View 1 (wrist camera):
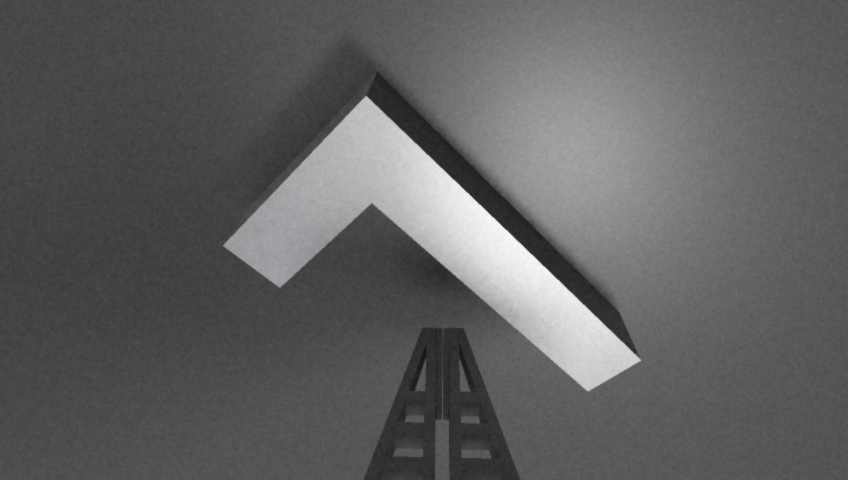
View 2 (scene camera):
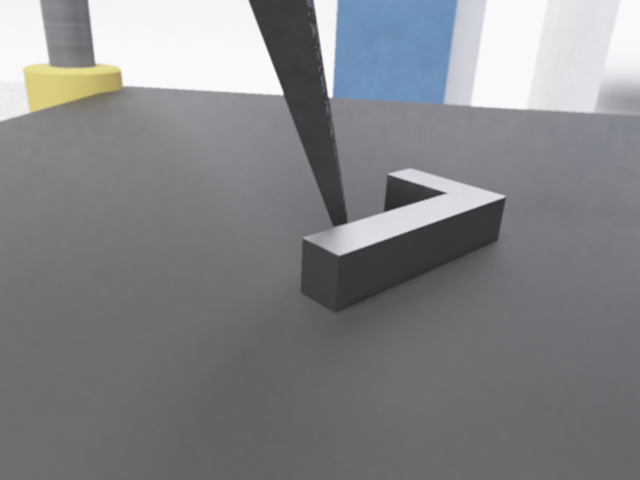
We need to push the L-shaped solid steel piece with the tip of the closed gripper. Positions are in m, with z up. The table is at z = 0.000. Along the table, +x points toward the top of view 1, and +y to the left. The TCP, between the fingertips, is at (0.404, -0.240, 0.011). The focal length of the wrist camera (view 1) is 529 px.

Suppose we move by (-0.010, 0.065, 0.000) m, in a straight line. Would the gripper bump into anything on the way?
No
